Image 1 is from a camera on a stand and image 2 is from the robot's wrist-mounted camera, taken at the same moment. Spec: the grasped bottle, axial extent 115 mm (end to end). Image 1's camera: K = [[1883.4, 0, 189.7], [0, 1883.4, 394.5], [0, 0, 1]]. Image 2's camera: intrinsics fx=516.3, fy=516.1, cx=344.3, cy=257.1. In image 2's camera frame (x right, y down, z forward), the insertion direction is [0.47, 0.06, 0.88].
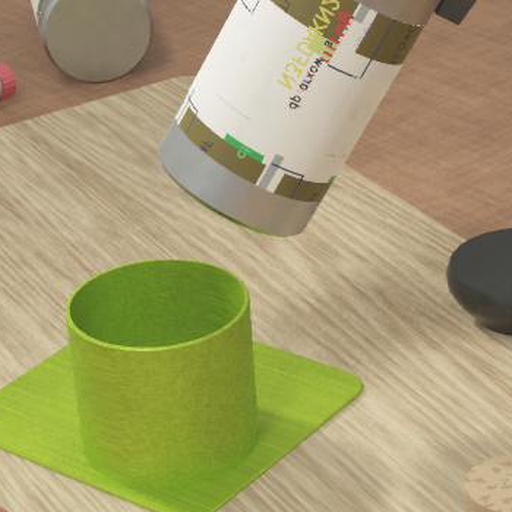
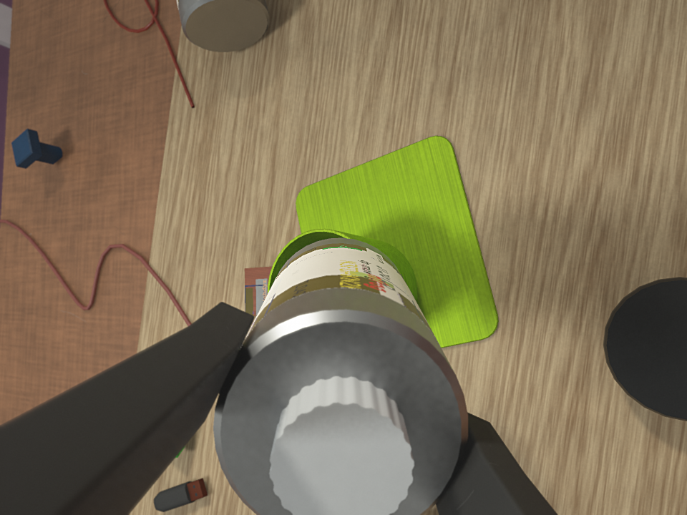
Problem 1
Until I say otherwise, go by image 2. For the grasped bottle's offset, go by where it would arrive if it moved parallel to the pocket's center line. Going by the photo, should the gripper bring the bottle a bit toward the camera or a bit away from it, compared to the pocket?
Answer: A bit away from the camera, 29.9 mm.
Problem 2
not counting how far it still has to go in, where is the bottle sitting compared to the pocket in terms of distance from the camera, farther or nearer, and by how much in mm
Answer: nearer, 29.9 mm
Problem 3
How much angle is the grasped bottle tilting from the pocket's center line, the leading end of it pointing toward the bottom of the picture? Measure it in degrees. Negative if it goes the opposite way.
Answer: -15.5
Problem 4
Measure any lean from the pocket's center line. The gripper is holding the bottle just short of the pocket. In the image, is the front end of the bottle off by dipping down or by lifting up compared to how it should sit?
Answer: up
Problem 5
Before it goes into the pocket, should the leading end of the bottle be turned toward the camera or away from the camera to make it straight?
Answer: toward
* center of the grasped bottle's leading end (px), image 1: (229,192)
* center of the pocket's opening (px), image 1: (157,302)
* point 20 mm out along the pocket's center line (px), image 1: (151,250)
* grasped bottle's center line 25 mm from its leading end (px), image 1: (264,129)
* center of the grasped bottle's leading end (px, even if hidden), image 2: (339,304)
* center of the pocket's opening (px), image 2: (318,291)
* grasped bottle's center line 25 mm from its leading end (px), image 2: (339,323)
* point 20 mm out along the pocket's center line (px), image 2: (296,291)
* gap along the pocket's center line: 32.7 mm
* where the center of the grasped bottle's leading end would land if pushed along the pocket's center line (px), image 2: (373,303)
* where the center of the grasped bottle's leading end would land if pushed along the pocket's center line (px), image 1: (235,277)
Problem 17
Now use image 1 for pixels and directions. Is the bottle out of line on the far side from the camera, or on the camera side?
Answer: On the far side from the camera, 12.8 mm.
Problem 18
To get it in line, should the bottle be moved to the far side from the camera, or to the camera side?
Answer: To the camera side, 12.8 mm.
